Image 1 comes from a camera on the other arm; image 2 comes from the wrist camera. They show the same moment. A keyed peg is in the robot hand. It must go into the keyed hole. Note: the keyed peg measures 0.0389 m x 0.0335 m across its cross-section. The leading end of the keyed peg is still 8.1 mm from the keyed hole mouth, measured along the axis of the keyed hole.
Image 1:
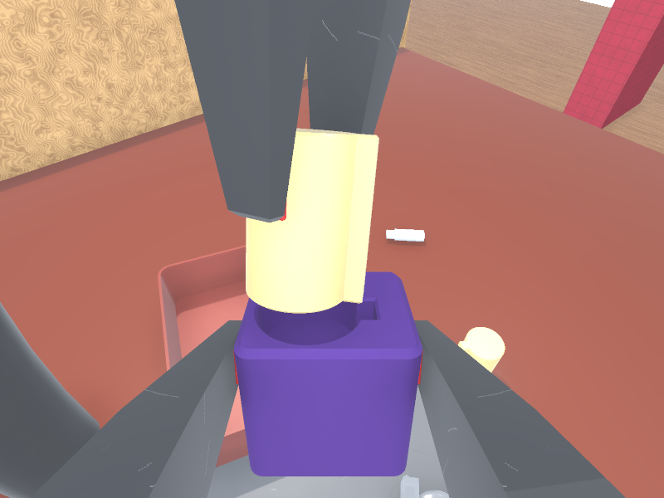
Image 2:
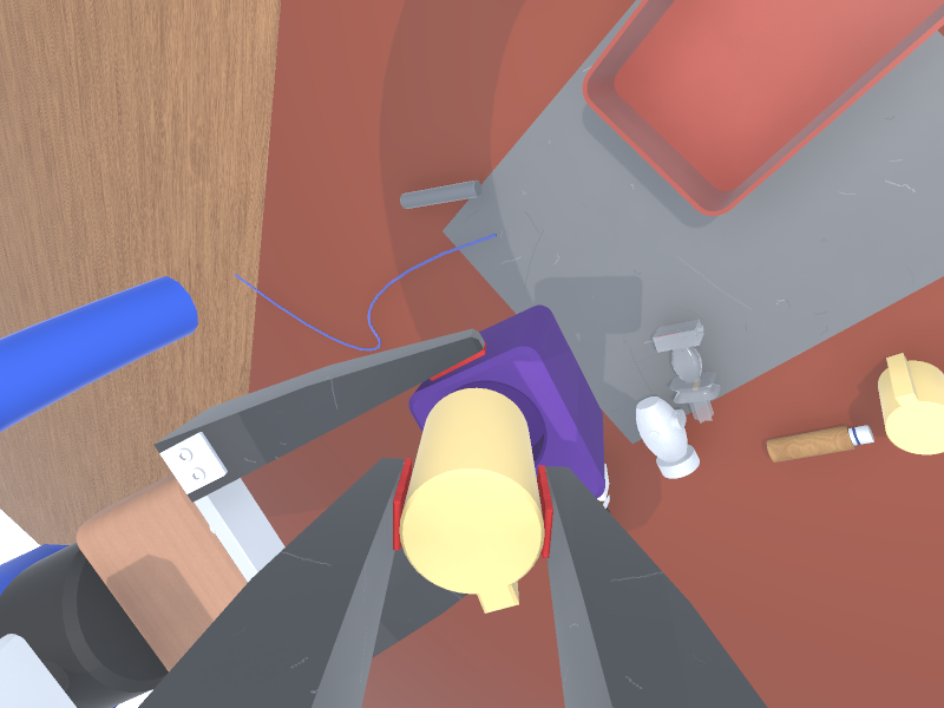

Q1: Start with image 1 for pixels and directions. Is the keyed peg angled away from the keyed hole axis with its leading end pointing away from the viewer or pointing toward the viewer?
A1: Toward
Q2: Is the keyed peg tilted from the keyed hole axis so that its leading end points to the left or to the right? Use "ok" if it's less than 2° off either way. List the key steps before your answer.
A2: Leading end at [296, 290]
50 mm back along its center line: [303, 136]
If it were straight, that would be at [290, 140]
The difference has a component of 13.6 px to the right
At about 3.49 px/mm, that's 13.6 / 3.49 = 3.9 mm
Its back end leans asin(3.9 / 50) = 4° that way, so its leading end points to the left
So: Left
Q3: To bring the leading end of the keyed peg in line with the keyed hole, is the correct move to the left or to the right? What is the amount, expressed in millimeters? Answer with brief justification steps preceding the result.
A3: Leading end at [296, 290], keyed hole at [308, 308]
Gap along the axis ≈ 8.1 mm
Pushed straight in, it lands at [297, 310]
Its miss has a component of 11.3 px to the left
Scale that way ≈ 2.9 px/mm
Offset = 11.3 / 2.9 = 3.9 mm
So: Right, 3.9 mm
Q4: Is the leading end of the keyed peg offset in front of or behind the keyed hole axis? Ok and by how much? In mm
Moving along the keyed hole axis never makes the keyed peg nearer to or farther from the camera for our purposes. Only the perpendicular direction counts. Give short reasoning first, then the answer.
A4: Image 1: leading end at [296, 290], keyed hole at [308, 308]
Image 2: leading end at [476, 436], keyed hole at [489, 433]
Let g be the gap along the axis, d the offset away from image 1's camera, and s the offset to the right in image 1
s ≈ -3.9 mm
In image 1 it looks 5.8 mm out along the axis: 0.81 g + 0.59 d + 0.01 s = 5.8
In image 2 it looks 2.4 mm out along the axis: 0.47 g - 0.69 d + 0.55 s = 2.4
Solving: g = 8.0 mm, d = -1.1 mm
So: In front, 1.1 mm
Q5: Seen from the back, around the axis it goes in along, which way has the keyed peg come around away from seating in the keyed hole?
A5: Clockwise
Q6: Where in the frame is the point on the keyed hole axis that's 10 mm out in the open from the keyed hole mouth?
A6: [308, 283]
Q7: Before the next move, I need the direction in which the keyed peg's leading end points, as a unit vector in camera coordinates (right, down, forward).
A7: [-0.07, 0.95, 0.30]
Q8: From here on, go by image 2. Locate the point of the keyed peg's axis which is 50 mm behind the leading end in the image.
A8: [471, 530]
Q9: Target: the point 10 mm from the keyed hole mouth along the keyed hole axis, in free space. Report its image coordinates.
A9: [484, 447]
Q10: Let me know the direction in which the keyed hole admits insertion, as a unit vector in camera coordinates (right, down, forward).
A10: [0.21, -0.29, 0.93]
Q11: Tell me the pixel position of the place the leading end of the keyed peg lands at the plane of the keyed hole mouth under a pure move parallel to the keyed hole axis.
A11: [480, 425]
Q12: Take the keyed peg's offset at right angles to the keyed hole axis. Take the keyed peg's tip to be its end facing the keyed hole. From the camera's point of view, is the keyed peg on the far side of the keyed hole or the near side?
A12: The near side
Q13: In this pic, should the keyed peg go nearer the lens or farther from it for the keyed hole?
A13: Farther
